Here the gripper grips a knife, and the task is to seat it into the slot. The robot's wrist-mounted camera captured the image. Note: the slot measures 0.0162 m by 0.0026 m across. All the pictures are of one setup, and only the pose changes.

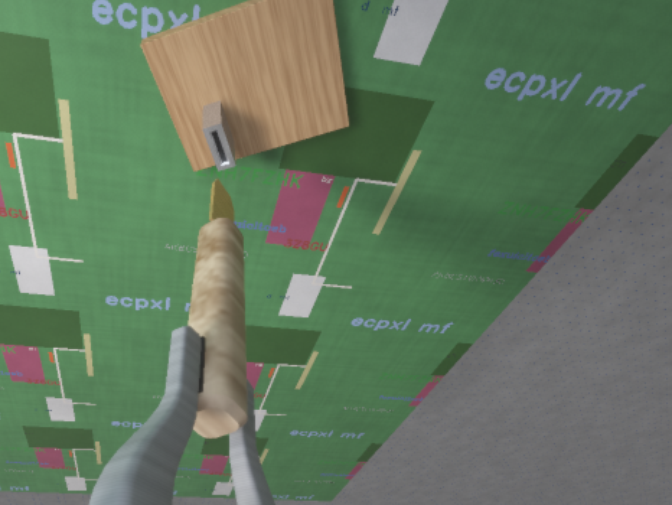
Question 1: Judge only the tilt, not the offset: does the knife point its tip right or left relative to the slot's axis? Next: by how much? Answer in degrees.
2° right

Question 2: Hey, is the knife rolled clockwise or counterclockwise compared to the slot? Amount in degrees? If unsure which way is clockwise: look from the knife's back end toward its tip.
14° counterclockwise

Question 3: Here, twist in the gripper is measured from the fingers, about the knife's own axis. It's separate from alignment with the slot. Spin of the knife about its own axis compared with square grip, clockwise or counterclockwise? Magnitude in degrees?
0°

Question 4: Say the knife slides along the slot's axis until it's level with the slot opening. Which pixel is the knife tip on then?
[222, 155]

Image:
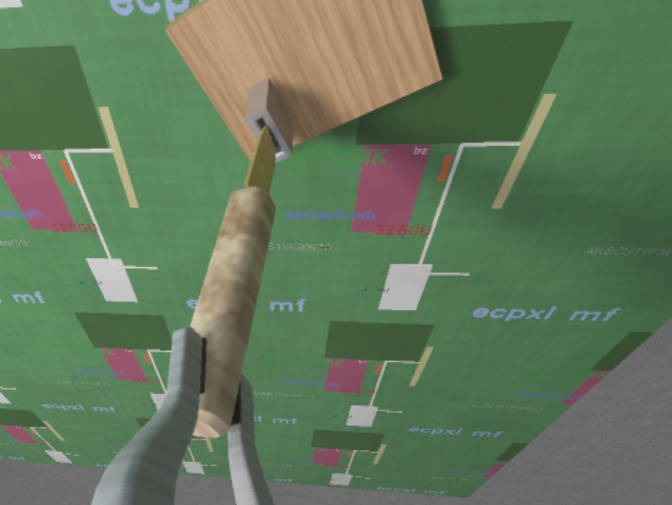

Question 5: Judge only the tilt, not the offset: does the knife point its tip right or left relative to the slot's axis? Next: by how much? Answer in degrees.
6° right

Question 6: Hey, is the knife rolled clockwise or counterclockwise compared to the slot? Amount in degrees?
8° clockwise

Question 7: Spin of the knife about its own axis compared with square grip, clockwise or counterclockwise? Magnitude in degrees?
8° clockwise

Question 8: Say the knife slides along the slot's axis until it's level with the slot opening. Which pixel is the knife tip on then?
[270, 137]

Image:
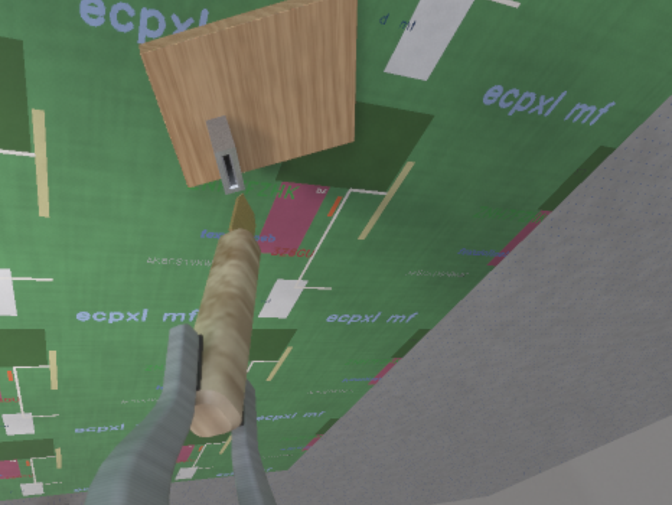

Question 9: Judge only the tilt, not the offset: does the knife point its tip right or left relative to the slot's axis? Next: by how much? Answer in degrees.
12° right

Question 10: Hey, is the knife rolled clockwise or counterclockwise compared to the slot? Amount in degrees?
17° counterclockwise

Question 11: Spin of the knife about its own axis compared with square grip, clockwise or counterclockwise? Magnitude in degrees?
2° clockwise

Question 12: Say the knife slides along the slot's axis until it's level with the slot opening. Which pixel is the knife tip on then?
[244, 193]

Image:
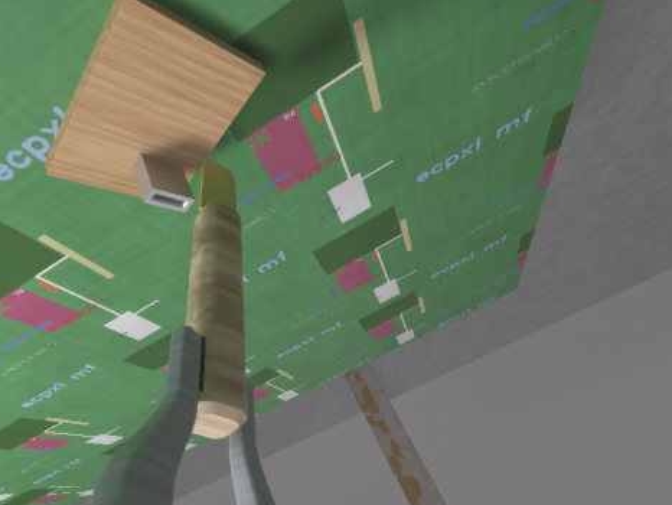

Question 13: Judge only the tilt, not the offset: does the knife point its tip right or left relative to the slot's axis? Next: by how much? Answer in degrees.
15° right

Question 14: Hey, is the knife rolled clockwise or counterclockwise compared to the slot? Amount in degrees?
1° counterclockwise

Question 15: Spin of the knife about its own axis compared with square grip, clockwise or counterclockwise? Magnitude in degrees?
25° counterclockwise

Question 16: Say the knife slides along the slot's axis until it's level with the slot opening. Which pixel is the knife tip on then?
[211, 148]
